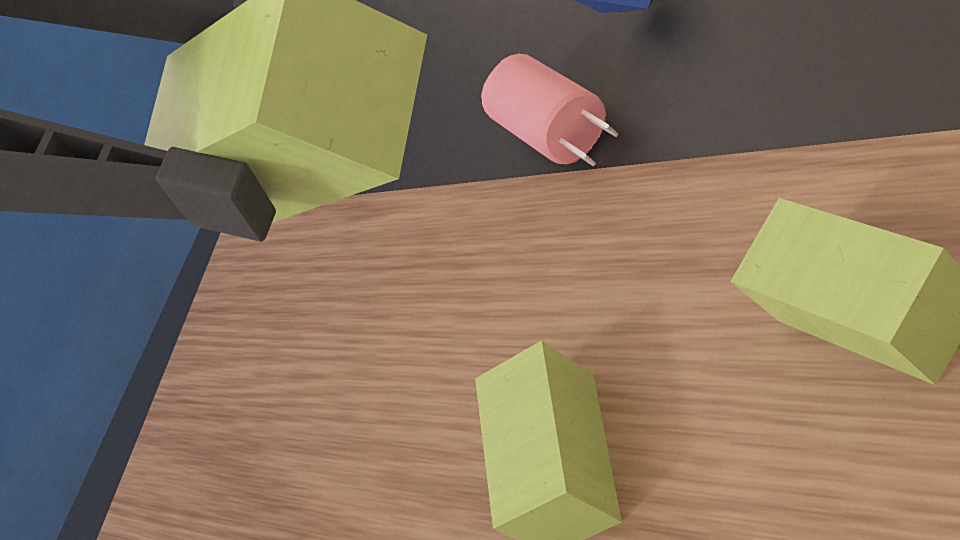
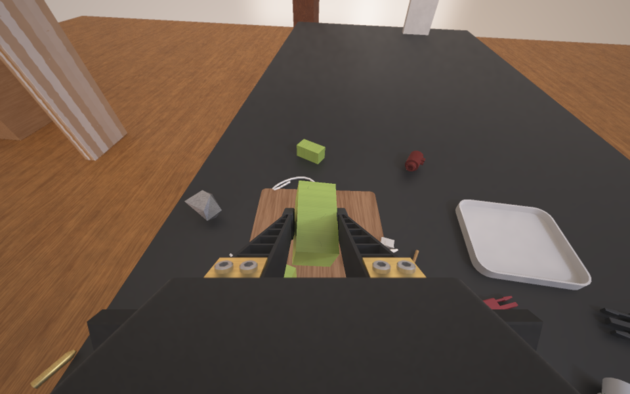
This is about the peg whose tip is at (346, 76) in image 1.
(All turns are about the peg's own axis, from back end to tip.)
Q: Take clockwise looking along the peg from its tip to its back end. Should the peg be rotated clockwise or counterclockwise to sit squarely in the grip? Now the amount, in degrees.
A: Clockwise, 9.3 deg
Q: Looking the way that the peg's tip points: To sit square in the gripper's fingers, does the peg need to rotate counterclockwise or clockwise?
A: Counterclockwise
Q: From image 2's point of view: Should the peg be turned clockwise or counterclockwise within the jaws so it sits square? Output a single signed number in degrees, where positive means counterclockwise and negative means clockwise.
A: 9.3
